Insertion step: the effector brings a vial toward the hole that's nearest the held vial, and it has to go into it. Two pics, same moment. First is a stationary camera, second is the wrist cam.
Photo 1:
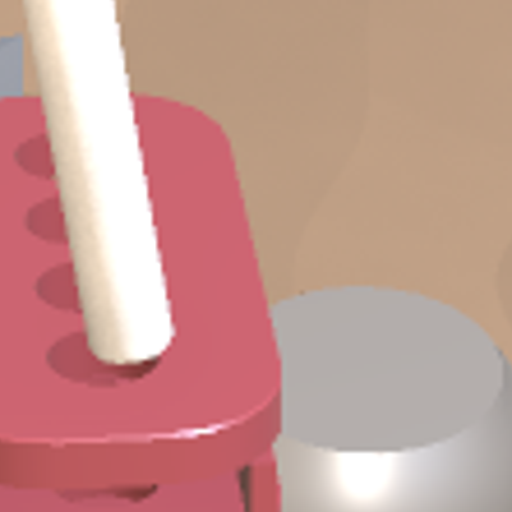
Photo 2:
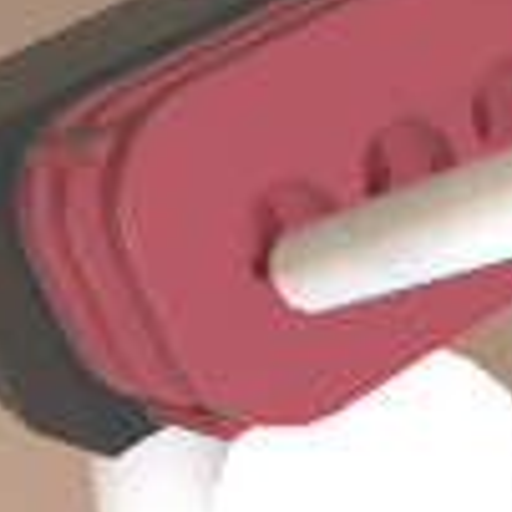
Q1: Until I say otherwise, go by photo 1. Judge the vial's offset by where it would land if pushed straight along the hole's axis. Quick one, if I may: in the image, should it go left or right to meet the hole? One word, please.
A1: left

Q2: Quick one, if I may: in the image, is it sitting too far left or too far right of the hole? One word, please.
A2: right

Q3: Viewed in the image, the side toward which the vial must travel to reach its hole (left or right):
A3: Left

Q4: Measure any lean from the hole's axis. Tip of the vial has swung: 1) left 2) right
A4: 2

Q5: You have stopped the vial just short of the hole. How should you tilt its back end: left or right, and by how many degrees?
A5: Right, 9°

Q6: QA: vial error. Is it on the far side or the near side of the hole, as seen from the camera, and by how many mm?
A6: Near side, 1.1 mm

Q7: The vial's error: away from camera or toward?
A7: Toward the camera.

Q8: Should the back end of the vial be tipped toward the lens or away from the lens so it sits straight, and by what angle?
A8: Toward the lens, 4°

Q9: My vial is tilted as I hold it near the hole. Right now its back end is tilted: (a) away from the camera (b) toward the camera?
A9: a
